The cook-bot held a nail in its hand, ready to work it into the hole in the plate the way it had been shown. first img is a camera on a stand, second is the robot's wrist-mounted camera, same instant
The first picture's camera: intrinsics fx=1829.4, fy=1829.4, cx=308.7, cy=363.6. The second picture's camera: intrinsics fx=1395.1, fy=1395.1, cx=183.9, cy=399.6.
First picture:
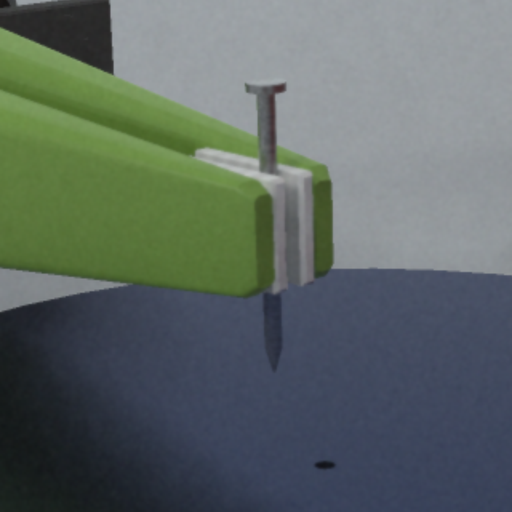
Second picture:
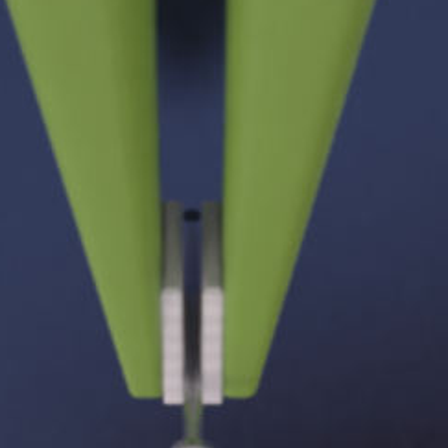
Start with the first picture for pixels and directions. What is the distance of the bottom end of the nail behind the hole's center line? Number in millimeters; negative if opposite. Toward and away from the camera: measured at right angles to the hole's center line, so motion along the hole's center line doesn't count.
6
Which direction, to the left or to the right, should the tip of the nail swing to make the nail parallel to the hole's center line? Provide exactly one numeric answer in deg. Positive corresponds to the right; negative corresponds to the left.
-1
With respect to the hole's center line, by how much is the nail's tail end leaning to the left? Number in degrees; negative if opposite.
1
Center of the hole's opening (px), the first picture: (324, 465)
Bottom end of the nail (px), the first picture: (274, 372)
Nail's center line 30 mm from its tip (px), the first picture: (266, 122)
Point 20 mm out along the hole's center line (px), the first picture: (325, 301)
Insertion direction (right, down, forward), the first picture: [0.00, 0.94, 0.33]
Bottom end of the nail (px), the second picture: (192, 221)
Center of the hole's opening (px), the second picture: (191, 215)
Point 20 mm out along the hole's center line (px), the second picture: (194, 336)
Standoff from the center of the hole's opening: 9 mm
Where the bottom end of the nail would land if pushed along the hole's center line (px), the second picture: (190, 166)
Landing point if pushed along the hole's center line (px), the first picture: (274, 445)
